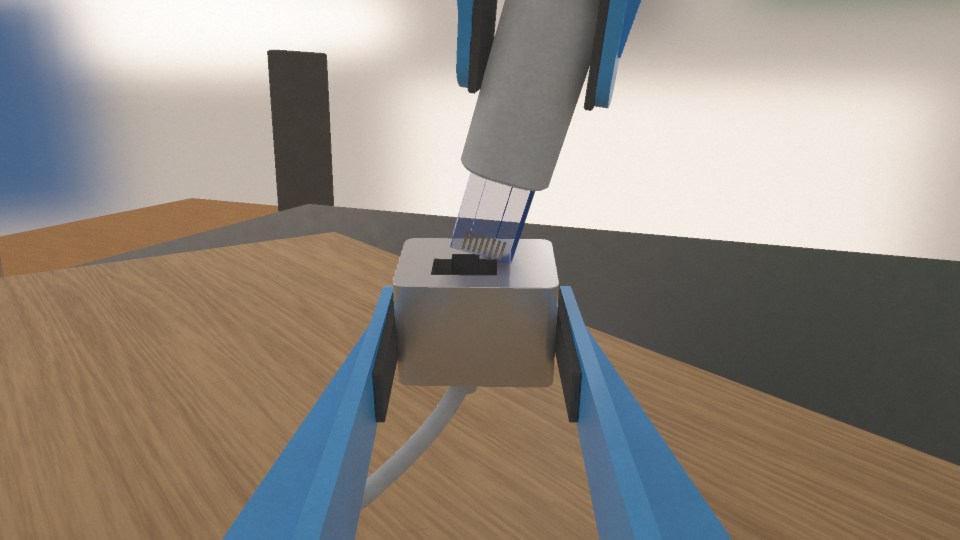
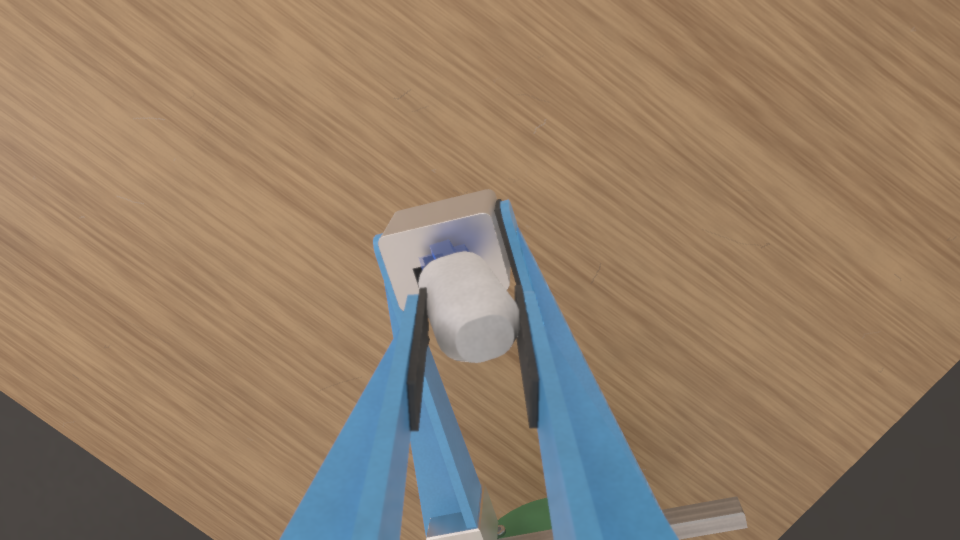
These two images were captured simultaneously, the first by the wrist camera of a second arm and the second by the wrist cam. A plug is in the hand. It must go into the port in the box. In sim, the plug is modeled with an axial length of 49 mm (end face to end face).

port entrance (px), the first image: (464, 266)
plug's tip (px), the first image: (480, 249)
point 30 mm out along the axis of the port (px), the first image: (463, 101)
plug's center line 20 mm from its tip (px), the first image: (512, 148)
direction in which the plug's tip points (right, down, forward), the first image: [-0.27, 0.87, 0.41]
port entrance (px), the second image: (438, 275)
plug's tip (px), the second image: (444, 262)
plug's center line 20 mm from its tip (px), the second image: (458, 288)
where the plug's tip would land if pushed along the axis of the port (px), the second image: (445, 260)
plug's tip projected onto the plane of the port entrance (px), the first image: (480, 258)
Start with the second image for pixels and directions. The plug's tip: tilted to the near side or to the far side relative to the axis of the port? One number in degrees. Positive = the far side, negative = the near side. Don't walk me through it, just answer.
+10
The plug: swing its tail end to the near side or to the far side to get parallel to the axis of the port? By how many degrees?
far side, 10°
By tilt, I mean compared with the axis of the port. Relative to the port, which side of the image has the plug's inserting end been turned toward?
Left
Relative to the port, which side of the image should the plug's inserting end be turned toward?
Right
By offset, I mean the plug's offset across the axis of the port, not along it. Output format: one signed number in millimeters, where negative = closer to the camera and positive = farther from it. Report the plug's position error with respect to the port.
-4.6
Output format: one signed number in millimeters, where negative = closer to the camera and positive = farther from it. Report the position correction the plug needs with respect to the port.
4.6
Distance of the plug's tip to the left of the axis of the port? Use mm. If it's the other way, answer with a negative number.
-0.5
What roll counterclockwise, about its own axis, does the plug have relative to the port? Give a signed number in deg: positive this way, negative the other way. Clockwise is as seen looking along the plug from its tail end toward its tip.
-1
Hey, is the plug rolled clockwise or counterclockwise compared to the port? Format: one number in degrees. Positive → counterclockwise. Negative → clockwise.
-1
